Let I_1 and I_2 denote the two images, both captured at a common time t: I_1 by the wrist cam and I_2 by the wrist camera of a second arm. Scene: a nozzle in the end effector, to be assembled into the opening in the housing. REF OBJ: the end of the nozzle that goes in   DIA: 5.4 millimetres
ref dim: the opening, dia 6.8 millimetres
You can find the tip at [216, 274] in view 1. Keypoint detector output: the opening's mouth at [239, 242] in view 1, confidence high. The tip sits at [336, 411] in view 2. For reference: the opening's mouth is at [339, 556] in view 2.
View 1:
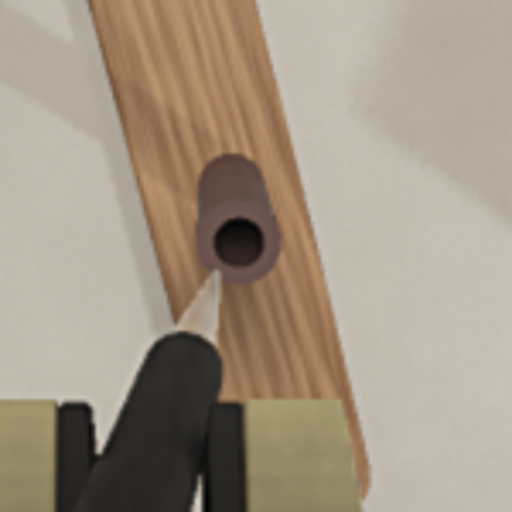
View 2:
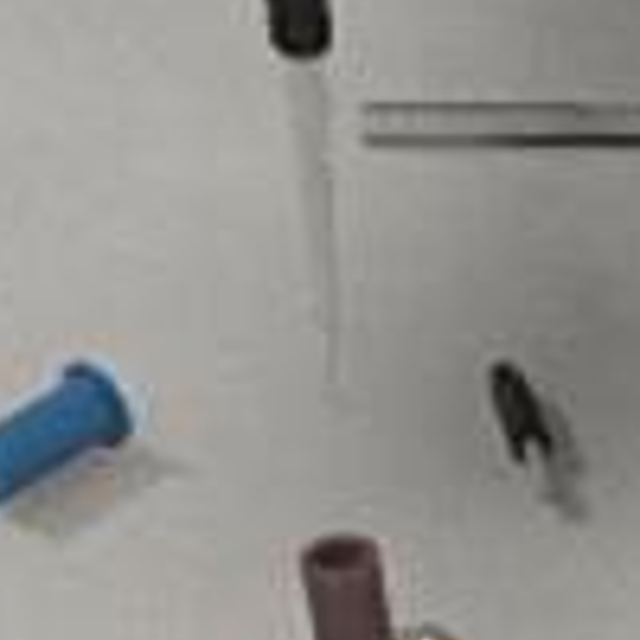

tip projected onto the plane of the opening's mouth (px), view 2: [362, 556]
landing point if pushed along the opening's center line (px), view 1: [215, 243]
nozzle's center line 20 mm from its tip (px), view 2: [322, 265]
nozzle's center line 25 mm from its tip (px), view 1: [201, 319]
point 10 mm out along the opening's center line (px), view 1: [241, 256]

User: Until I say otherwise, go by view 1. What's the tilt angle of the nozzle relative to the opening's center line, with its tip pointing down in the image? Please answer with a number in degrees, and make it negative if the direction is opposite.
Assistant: 0

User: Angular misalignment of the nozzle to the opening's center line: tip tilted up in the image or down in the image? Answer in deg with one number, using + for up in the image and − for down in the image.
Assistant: 0

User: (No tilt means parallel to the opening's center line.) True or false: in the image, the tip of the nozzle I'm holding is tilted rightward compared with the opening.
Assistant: True

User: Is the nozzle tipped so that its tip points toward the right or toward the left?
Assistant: Its tip points toward the right.
